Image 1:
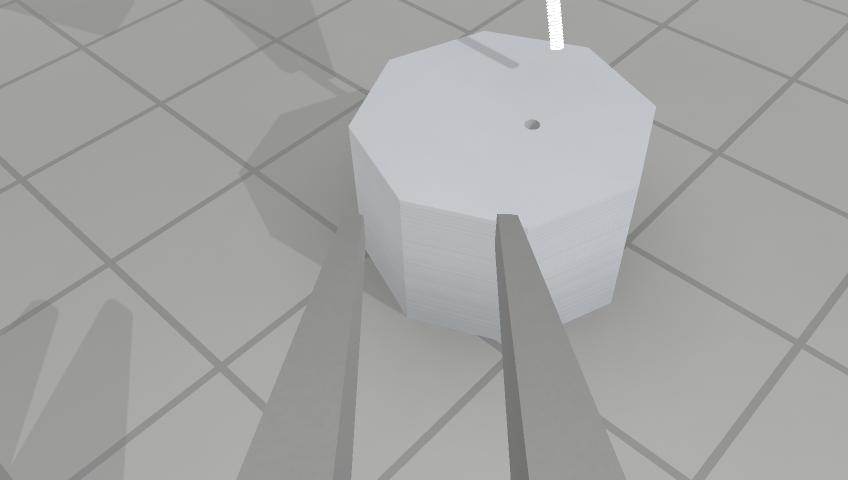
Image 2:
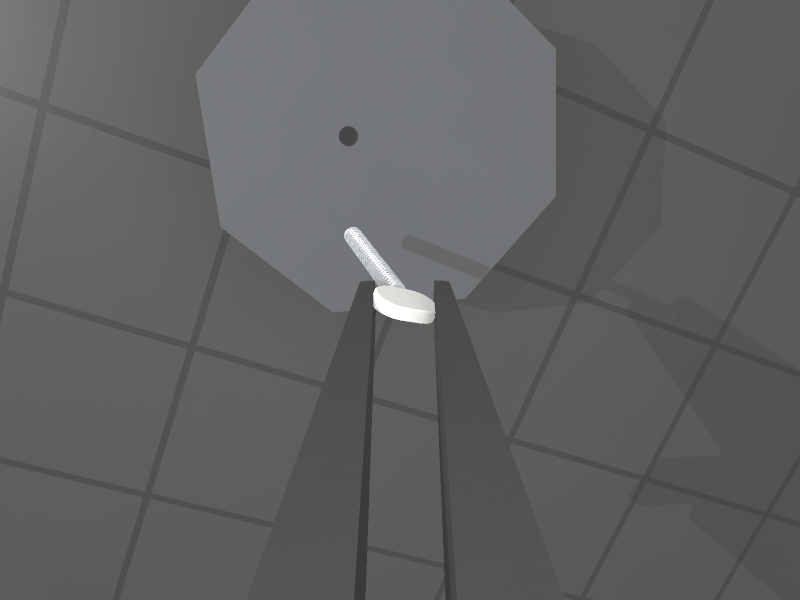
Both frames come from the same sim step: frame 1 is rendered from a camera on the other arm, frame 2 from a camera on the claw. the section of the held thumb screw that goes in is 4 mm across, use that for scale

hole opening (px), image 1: (532, 124)
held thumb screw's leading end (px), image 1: (557, 48)
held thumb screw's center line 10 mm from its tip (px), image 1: (554, 12)
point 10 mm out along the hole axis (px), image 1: (535, 95)
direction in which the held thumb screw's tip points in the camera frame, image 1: [0.17, 0.86, 0.48]
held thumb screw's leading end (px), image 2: (352, 234)
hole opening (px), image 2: (348, 136)
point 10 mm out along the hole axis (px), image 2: (349, 137)
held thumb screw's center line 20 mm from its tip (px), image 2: (382, 274)
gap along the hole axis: 12.0 mm
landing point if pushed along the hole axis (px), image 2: (350, 225)
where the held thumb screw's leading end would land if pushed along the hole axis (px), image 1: (553, 83)
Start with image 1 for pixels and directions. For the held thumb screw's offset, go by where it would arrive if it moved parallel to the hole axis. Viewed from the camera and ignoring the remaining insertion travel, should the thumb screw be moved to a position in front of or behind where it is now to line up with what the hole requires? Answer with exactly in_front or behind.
in_front
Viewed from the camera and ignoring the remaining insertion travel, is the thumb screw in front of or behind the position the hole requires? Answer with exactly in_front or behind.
behind
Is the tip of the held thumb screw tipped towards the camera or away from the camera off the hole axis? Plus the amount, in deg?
17° towards
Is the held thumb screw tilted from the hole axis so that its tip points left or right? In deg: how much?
11° right
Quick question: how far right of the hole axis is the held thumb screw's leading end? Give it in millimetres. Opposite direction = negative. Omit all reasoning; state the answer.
+4.7
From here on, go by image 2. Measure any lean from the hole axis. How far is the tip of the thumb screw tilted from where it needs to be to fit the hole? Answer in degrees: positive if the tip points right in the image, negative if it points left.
-15°
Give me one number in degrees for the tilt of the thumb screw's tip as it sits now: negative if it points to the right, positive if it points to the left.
+15°
